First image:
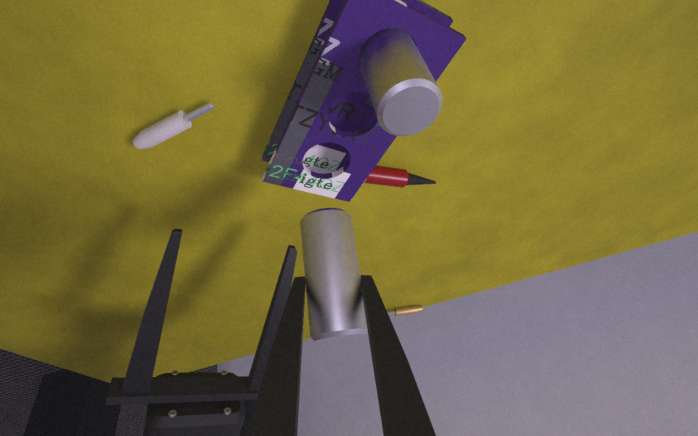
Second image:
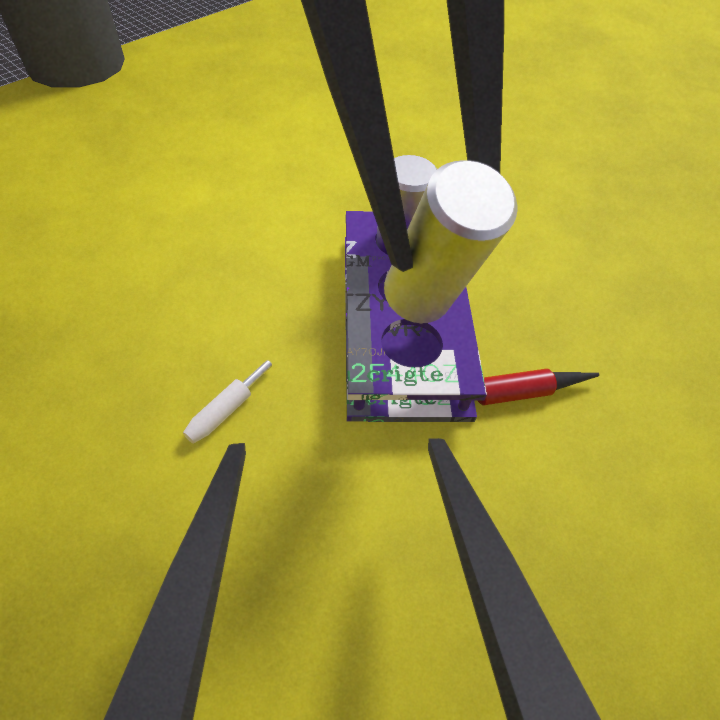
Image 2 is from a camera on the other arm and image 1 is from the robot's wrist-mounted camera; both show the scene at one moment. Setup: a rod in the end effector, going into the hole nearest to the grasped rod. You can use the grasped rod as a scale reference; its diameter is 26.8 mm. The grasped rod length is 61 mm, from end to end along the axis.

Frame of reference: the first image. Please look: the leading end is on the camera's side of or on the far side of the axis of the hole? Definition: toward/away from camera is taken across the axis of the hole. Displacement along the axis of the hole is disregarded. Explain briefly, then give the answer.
The first image: leading end at (325, 216), hole at (326, 161)
The second image: leading end at (417, 293), hole at (412, 342)
Let g be the gap along the axis, d the offset away from the first image's camera, and s the offset to the right in the first image
s ≈ -5.7 mm
In the first image it looks 28.0 mm out along the axis: 0.68 g + 0.74 d + 0.01 s = 28.0
In the second image it looks 18.8 mm out along the axis: 0.62 g - 0.55 d + 0.56 s = 18.8
Solving: g = 38.1 mm, d = 2.9 mm
So: Far side
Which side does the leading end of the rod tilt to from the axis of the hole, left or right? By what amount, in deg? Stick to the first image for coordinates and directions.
2° right
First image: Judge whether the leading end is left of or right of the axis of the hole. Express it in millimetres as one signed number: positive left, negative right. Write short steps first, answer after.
Leading end at (325, 216), hole at (326, 161)
Gap along the axis ≈ 38.2 mm
Pushed straight in, it lands at (317, 166)
Its miss has a component of 9.8 px left
Scale that way ≈ 1.73 px/mm
Offset = 9.8 / 1.73 = 5.7 mm
So: 5.7
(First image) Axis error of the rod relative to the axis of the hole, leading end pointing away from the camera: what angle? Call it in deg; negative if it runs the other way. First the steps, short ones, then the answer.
If it were straight, the rod would be seen about 51° from end-on
It's seen about 68° from end-on
Its back end leans 68 - 51 = 17° away from the camera, so its leading end points towards the camera
So: -17
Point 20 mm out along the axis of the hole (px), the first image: (331, 186)
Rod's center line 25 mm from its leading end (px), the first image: (330, 263)
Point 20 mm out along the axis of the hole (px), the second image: (417, 313)
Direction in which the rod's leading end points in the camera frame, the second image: [-0.17, 0.34, 0.93]
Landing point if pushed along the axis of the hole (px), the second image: (405, 352)
